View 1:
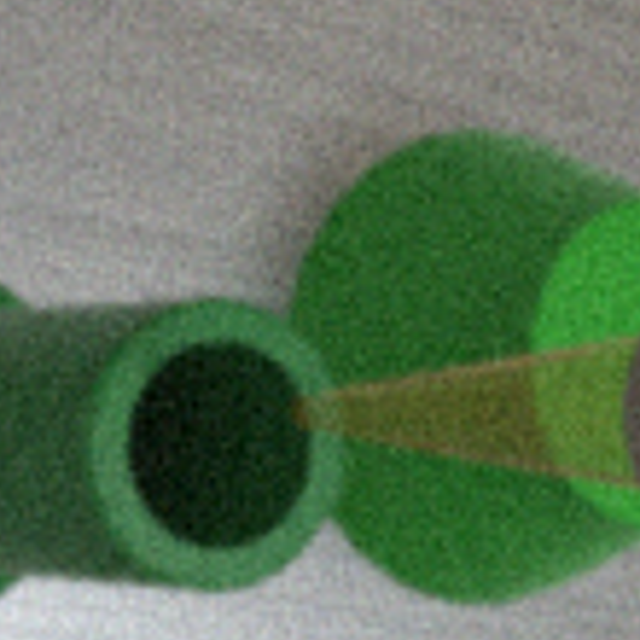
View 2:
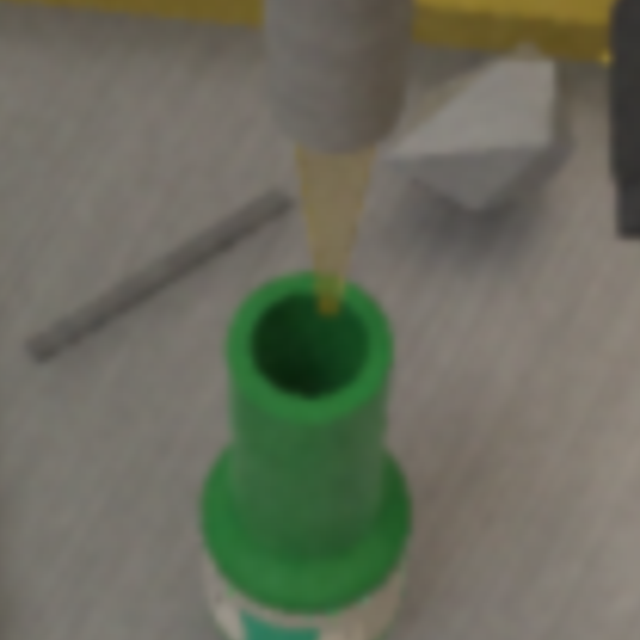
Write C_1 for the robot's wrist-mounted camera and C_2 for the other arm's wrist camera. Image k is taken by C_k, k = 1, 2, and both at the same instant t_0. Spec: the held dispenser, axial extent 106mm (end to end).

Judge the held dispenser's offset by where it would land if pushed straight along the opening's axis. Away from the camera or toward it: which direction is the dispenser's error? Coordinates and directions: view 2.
Toward the camera.
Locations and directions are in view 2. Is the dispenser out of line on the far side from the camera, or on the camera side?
On the camera side, 1 mm.
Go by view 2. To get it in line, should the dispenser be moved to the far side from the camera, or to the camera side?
To the far side from the camera, 1 mm.
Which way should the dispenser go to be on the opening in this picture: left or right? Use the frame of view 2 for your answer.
left
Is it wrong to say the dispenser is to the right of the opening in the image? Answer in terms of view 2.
No
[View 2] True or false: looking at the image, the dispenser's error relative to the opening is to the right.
True
